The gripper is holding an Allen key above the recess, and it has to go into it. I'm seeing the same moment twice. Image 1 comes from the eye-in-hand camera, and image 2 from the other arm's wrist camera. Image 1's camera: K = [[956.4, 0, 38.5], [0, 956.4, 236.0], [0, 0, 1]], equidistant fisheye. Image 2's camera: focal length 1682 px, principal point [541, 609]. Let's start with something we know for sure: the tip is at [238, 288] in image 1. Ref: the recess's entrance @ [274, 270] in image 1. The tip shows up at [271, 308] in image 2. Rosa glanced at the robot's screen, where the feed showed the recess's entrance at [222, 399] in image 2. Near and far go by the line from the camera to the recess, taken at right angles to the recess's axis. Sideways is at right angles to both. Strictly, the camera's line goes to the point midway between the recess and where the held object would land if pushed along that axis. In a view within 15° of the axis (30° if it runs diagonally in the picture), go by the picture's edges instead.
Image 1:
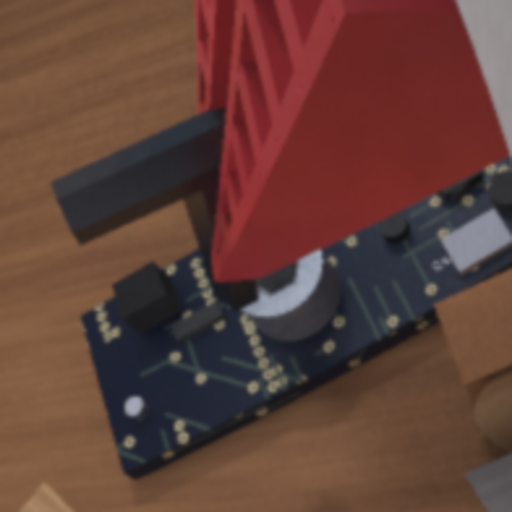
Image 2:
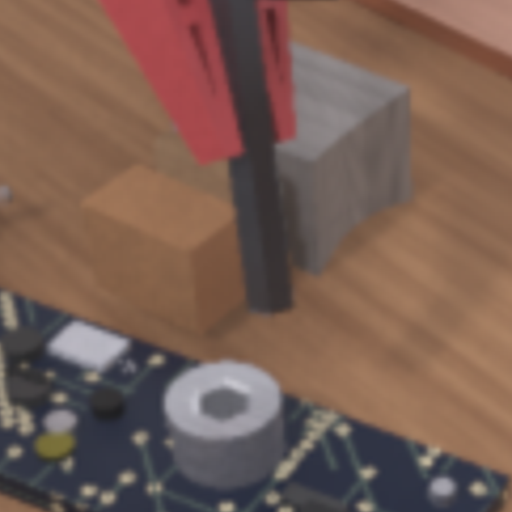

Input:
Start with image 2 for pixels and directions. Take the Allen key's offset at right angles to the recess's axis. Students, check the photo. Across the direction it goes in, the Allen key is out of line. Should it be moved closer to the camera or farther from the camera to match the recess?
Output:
Closer
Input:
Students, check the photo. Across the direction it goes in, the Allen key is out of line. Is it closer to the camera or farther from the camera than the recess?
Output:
Farther
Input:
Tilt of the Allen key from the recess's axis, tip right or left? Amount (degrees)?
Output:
Right, 2°
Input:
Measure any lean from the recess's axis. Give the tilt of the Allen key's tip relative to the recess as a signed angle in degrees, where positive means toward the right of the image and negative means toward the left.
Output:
+2°
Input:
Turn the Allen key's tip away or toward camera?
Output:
away
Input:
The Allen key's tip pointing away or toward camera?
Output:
toward
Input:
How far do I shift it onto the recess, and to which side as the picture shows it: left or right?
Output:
9 mm to the left
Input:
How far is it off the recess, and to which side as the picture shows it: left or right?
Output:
9 mm to the right
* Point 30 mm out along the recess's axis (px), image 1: [200, 179]
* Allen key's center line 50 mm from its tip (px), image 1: [201, 145]
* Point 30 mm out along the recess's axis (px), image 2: [202, 238]
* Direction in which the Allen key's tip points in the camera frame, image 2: [0.05, 0.88, 0.47]
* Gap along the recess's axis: 13 mm
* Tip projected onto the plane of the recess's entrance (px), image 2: [278, 375]
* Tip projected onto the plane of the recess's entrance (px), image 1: [269, 322]
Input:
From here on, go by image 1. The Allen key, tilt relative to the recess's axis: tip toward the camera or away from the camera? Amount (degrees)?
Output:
Away, 19°
